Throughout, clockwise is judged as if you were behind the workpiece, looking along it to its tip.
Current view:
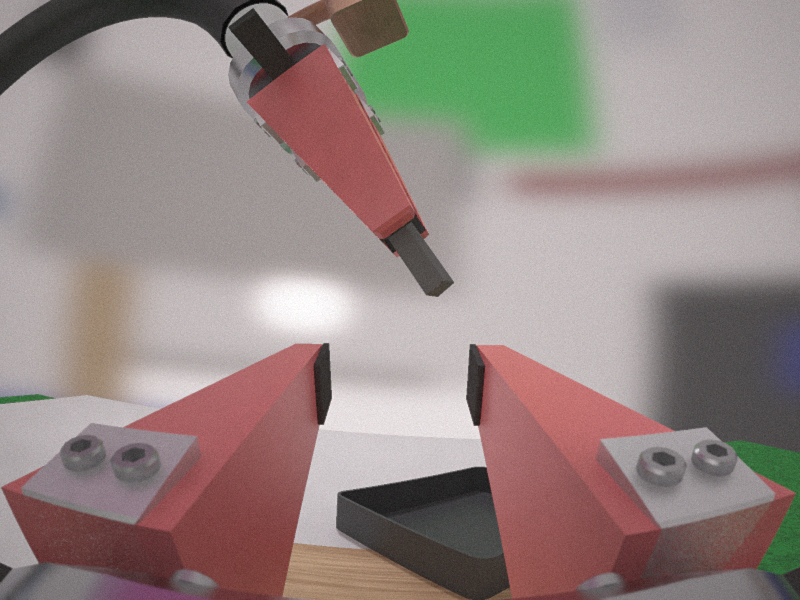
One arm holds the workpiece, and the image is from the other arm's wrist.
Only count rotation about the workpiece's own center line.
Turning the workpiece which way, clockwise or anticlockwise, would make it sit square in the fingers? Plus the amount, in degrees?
anticlockwise, 18 deg
